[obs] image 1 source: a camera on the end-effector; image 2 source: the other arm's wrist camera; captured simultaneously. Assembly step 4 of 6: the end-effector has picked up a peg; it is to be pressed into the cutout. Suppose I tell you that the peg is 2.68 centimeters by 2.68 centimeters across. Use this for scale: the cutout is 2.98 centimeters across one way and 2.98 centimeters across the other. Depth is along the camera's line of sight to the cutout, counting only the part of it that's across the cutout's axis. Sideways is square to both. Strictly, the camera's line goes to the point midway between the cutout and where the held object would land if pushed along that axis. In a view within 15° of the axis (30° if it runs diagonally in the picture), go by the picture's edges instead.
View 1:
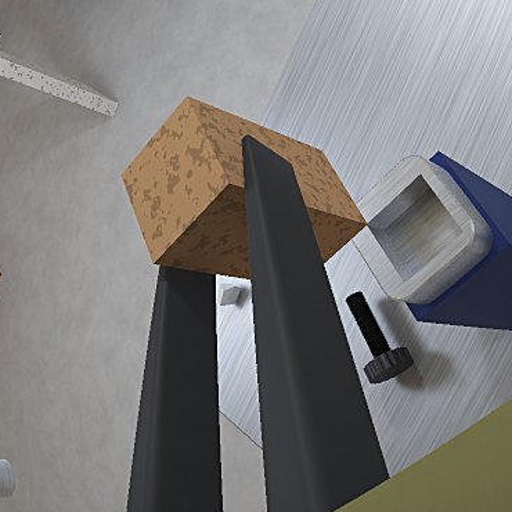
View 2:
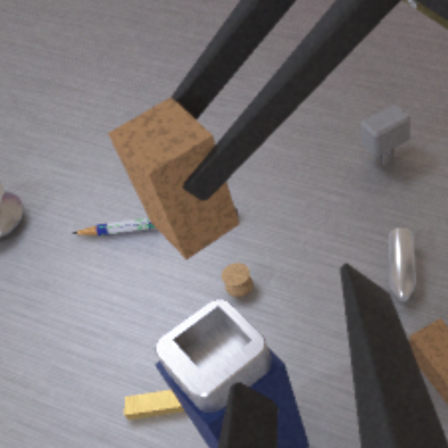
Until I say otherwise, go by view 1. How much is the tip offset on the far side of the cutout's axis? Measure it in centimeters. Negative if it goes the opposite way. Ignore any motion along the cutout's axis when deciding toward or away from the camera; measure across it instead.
-1.27
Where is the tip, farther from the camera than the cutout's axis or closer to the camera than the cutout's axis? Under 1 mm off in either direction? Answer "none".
Closer
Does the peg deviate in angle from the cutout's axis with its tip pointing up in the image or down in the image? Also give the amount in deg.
Up, 1 deg
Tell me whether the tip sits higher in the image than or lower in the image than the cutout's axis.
Lower
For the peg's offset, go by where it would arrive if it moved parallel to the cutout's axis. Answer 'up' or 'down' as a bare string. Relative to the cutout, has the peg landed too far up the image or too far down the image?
down
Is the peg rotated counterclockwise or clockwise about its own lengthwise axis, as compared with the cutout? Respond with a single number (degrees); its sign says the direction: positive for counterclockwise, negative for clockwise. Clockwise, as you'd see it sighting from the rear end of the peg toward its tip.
-1
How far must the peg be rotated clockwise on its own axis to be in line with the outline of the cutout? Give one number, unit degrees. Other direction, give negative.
-1
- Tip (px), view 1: (310, 218)
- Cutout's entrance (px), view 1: (412, 228)
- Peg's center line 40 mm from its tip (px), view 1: (202, 188)
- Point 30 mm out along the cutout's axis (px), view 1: (372, 213)
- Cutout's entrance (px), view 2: (212, 339)
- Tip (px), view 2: (195, 223)
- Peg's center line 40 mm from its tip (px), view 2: (167, 154)
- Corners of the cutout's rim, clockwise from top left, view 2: (171, 339), (218, 305), (252, 340), (205, 376)
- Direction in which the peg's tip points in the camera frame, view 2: [0.03, 0.50, 0.86]
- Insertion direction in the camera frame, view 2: [0.05, 0.53, 0.85]
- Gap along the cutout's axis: 7.80 cm
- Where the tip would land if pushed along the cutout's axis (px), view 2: (233, 321)
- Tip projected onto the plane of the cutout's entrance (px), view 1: (435, 256)
